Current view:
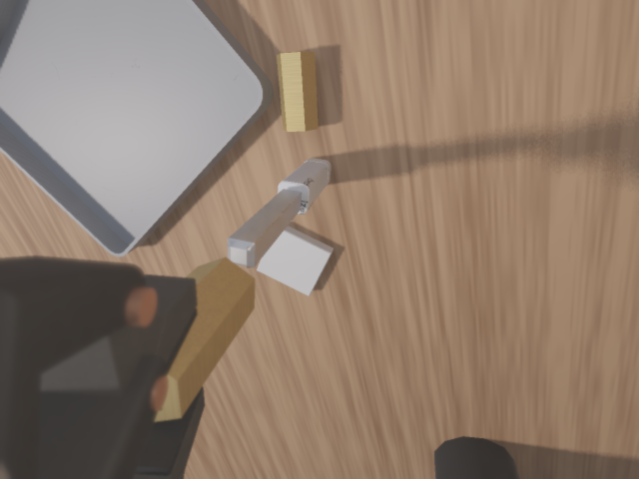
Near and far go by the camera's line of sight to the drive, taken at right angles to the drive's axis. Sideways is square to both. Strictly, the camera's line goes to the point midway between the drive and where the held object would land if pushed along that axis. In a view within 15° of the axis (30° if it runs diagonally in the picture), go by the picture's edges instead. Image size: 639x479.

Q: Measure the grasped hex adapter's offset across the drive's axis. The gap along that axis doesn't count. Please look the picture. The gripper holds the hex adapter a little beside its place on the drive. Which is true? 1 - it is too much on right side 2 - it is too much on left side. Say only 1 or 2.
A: 1

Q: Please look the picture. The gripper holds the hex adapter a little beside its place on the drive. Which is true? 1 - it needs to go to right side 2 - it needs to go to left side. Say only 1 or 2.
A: 2

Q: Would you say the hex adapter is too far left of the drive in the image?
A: No

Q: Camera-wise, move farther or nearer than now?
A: Nearer

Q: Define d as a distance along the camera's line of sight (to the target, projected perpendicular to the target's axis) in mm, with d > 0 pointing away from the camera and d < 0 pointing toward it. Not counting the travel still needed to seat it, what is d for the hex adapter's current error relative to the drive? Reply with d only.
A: 2
